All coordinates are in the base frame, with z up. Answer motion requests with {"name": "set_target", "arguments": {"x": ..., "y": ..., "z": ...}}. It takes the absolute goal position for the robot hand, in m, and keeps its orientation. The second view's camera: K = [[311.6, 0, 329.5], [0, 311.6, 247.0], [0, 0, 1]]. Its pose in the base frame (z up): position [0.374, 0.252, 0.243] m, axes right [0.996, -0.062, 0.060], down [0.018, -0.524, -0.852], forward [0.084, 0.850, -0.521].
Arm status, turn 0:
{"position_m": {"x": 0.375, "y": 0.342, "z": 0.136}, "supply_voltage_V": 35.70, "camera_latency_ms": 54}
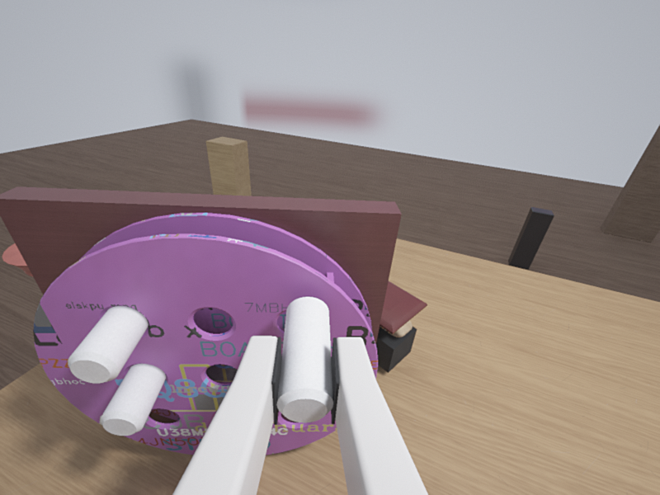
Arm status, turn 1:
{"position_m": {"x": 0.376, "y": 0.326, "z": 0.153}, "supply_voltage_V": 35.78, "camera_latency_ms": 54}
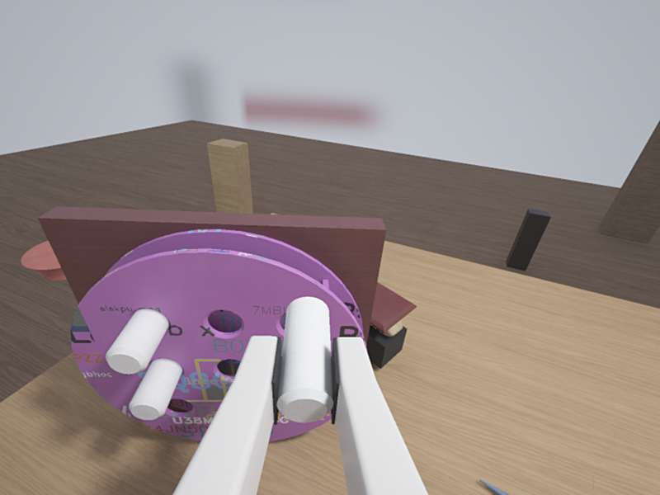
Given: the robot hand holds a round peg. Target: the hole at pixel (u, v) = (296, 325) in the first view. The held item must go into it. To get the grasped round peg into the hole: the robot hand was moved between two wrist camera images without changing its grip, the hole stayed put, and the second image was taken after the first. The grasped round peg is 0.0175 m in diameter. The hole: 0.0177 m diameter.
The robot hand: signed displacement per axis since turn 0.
{"x": 0.001, "y": -0.016, "z": 0.017}
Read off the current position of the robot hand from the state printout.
{"x": 0.376, "y": 0.326, "z": 0.153}
